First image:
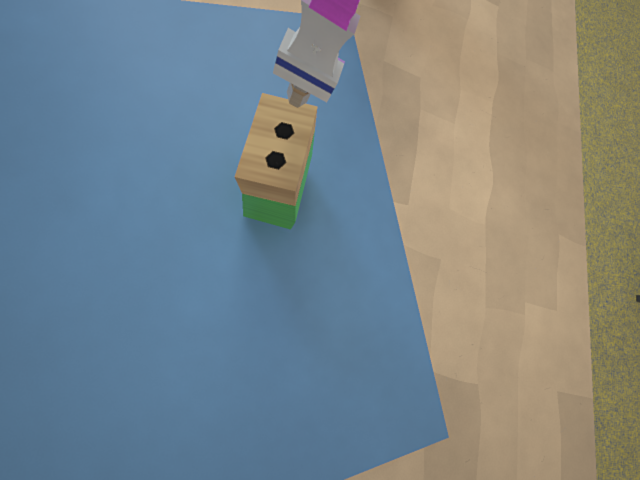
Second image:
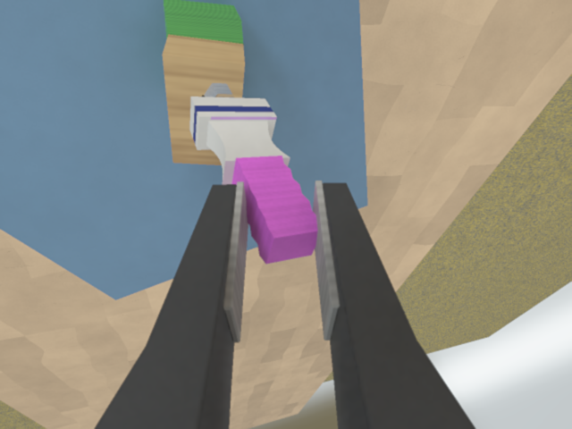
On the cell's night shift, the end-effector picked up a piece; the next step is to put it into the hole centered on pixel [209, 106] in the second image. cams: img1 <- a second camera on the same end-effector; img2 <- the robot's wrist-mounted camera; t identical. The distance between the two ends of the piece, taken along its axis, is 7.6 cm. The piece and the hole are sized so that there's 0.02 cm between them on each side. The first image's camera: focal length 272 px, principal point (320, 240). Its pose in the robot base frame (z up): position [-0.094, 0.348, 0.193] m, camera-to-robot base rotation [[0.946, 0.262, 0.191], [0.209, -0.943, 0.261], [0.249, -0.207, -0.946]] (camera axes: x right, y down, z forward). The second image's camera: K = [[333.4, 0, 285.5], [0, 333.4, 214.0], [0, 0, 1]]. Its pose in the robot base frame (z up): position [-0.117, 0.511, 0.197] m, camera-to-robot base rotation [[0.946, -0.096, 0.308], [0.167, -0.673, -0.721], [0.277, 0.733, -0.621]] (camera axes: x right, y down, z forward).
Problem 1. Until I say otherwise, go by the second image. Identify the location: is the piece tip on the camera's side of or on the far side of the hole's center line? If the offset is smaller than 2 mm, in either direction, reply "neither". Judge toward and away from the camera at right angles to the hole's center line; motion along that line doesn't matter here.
Camera's side
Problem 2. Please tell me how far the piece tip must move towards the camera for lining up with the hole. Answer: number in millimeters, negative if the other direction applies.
-11.9
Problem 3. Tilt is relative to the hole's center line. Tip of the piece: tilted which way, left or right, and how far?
15° to the left
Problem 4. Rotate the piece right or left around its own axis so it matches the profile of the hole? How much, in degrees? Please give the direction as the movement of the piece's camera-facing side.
4 degrees left
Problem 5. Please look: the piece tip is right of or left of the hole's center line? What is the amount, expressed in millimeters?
2.8 mm right
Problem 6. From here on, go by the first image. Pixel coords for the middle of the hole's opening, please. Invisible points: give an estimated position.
(284, 130)
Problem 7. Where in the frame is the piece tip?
(295, 100)
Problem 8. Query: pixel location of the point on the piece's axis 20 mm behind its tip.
(307, 69)
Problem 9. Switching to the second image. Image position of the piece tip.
(217, 92)
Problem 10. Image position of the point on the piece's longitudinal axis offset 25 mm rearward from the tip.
(235, 129)
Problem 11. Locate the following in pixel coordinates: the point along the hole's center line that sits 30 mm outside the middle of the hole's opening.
(206, 149)
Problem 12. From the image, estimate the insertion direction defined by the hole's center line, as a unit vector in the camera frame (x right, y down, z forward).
[-0.12, -0.74, 0.66]
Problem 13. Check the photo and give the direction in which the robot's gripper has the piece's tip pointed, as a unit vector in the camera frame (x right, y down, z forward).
[-0.37, -0.72, 0.59]
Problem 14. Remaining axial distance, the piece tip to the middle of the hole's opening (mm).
9.8 mm
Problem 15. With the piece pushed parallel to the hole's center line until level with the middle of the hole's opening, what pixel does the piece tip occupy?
(217, 80)
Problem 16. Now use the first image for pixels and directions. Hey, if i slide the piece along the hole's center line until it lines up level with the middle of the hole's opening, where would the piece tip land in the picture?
(295, 113)
